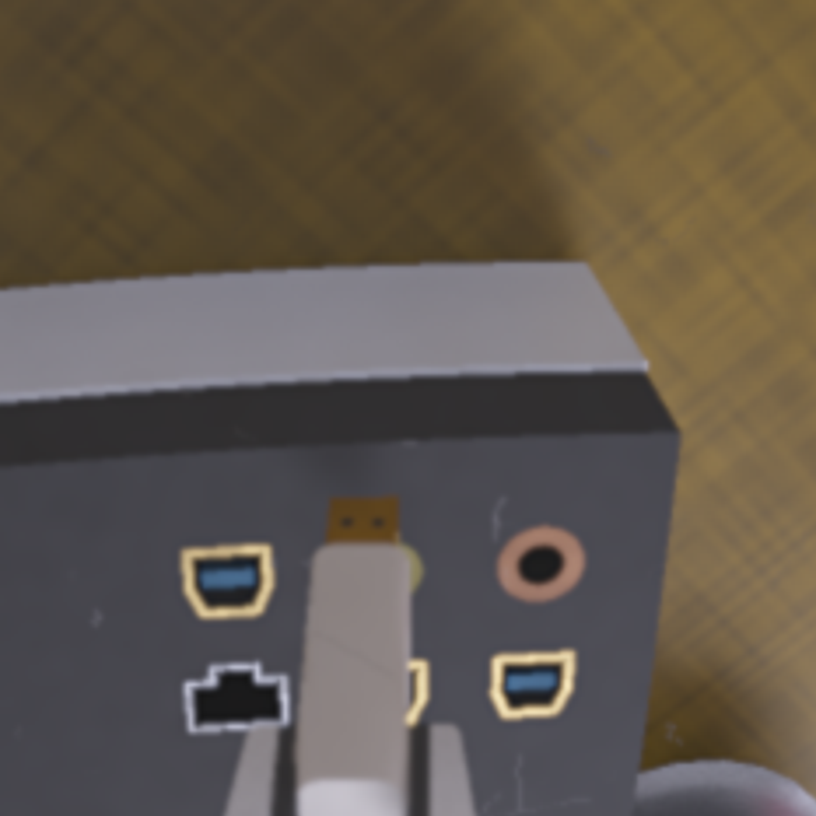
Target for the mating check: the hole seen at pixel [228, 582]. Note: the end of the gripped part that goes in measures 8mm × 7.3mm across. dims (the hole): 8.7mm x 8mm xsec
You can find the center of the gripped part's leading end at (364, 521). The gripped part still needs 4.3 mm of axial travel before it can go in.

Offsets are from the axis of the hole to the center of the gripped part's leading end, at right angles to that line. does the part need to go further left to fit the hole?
yes
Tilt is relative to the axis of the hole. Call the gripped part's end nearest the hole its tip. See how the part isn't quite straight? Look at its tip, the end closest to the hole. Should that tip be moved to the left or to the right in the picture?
Left
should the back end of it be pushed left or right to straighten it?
right
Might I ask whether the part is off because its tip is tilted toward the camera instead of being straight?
Yes
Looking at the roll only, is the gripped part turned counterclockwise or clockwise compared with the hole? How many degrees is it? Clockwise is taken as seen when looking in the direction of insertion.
counterclockwise, 1°
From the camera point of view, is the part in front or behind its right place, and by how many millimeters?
In front, 9 mm
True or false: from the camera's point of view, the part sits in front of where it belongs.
True
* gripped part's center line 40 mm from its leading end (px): (353, 753)
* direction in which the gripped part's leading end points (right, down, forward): [0.00, -0.69, 0.73]
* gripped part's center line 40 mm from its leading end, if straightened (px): (404, 734)
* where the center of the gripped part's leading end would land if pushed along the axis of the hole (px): (361, 503)
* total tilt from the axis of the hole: 8°
